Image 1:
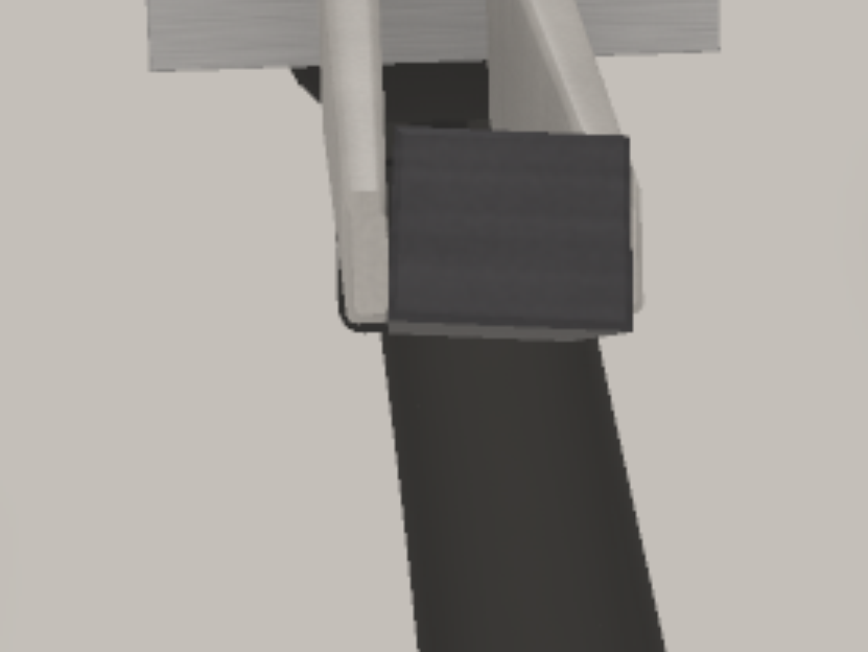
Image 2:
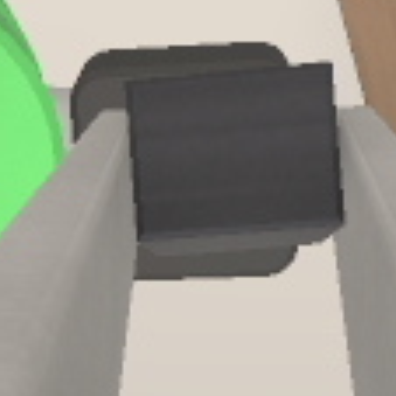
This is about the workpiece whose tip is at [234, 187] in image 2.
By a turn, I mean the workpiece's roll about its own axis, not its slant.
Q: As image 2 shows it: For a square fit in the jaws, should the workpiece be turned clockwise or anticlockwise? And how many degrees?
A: 4° clockwise
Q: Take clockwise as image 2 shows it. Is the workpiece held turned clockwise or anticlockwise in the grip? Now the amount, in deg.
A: 4° anticlockwise
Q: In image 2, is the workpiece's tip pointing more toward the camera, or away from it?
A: Away
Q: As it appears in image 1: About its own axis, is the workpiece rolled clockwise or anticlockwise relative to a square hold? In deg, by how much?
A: 4° clockwise
